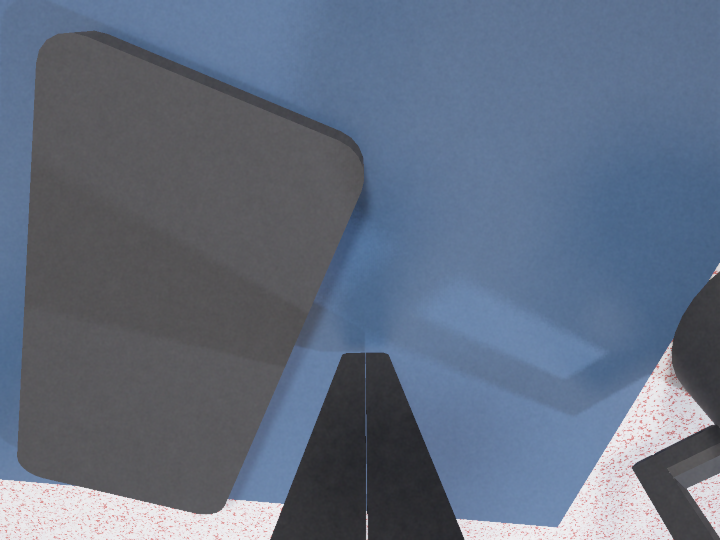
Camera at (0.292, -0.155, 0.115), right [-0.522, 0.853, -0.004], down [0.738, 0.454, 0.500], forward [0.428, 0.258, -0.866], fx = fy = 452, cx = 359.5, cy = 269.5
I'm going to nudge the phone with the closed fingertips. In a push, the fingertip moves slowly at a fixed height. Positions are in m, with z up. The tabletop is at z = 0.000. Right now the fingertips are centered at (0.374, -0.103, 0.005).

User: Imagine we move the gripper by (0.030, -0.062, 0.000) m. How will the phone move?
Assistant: It slides along with almost no turn.

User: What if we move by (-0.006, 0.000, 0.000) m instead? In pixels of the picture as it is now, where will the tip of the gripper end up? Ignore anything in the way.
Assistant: (376, 348)

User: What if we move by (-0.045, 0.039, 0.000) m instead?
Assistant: (558, 313)

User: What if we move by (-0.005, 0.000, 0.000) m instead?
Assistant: (373, 350)
